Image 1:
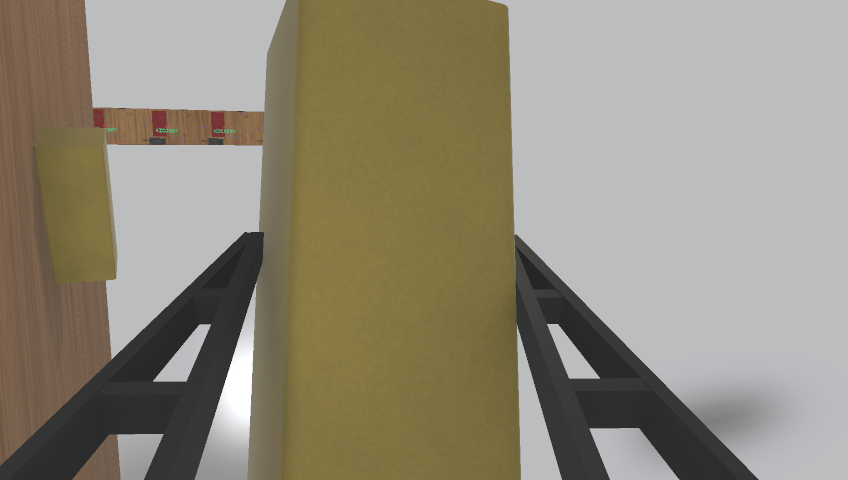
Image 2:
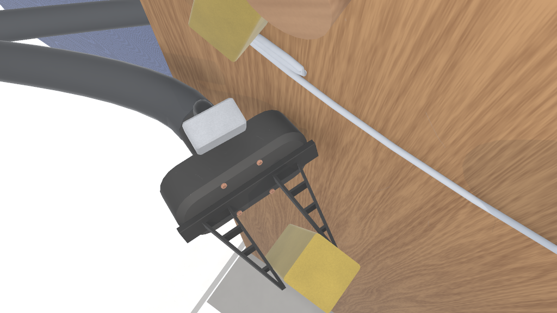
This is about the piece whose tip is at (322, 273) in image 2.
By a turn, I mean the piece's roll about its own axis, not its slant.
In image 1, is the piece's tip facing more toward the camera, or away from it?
Away
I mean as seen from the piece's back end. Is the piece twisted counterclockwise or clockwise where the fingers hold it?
Clockwise
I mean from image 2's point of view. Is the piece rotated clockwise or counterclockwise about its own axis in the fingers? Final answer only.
Counterclockwise
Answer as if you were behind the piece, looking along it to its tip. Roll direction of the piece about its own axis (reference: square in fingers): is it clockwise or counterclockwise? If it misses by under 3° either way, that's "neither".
Clockwise
